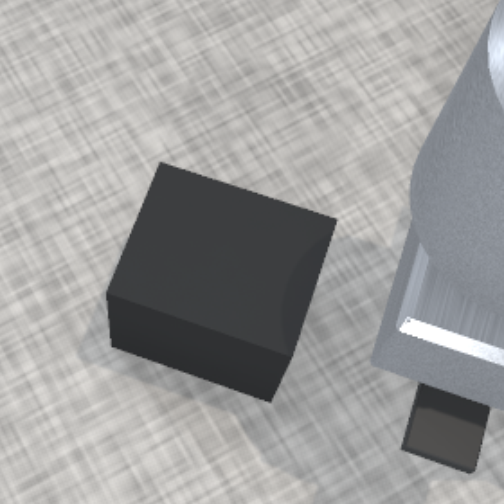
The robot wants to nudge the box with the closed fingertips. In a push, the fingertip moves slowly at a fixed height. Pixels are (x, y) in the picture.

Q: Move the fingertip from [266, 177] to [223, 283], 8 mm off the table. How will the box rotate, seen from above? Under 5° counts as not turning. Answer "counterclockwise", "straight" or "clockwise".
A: straight
